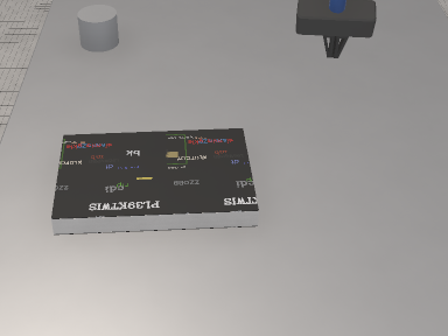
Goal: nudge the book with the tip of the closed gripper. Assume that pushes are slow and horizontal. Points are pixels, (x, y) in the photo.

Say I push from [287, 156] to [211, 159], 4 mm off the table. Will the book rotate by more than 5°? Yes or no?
Yes
